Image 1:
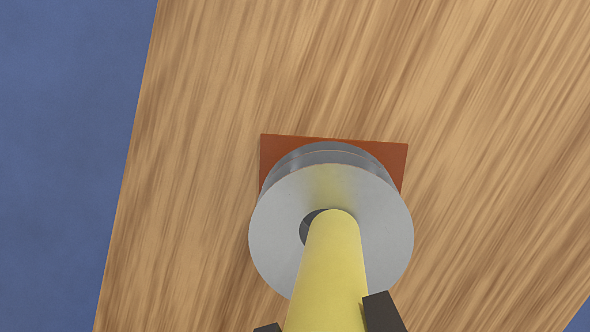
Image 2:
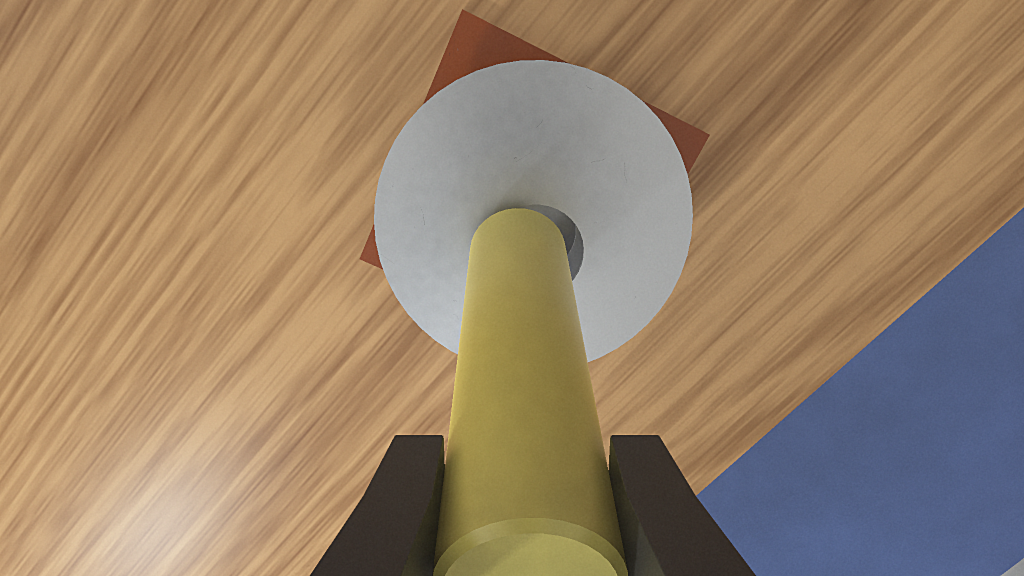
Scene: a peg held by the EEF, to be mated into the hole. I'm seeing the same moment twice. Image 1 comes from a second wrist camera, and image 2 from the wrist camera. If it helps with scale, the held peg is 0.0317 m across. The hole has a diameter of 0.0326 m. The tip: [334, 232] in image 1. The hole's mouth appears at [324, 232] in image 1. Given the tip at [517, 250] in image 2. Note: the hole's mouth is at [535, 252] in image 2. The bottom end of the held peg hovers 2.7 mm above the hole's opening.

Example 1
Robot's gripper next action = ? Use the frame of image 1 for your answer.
Tilt the peg's tail end 3° right and 10° away from the camera, pivoting on its tip. Move the peg 6 mm left and 1 mm away from the camera. Then guide it straight in.
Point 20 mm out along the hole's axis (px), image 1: [325, 248]
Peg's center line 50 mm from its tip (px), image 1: [332, 267]
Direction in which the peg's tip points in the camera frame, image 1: [0.12, -0.17, 0.98]
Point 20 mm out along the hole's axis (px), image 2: [538, 269]
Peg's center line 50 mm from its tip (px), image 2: [520, 331]
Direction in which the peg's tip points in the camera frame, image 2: [-0.01, -0.48, 0.88]
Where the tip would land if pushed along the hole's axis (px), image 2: [517, 248]
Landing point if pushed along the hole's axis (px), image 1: [334, 230]

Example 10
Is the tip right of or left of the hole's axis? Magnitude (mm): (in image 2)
Left, 6 mm

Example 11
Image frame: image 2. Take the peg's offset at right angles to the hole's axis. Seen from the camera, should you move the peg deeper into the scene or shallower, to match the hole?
Deeper
